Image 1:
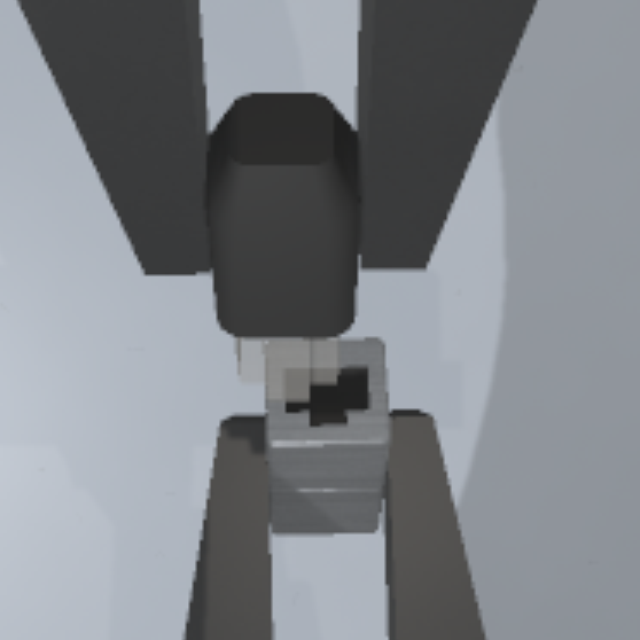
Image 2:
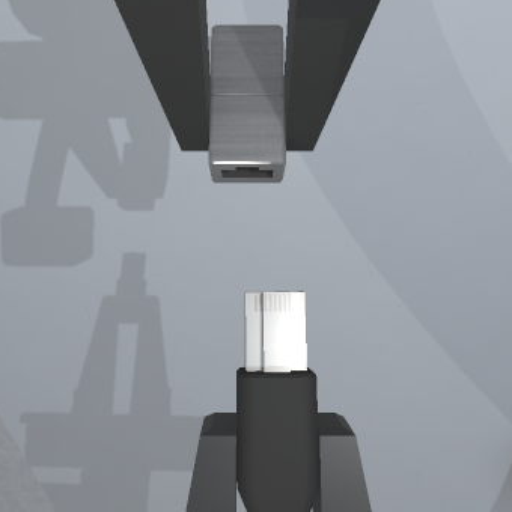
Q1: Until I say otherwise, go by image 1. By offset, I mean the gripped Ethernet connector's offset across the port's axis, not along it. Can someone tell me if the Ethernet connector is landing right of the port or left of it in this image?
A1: It's landing left of it.
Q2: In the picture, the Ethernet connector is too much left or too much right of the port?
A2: Too much left
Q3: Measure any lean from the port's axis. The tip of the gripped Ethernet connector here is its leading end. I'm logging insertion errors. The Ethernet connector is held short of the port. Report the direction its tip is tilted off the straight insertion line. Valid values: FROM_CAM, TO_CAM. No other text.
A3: TO_CAM
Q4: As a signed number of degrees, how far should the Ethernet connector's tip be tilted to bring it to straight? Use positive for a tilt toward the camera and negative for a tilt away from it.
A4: -4.5°
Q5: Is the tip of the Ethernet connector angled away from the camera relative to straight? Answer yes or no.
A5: no
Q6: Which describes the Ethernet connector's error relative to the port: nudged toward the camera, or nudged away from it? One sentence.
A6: It's nudged toward the camera.
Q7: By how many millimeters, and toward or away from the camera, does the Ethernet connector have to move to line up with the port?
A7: 10.5 mm away from the camera.
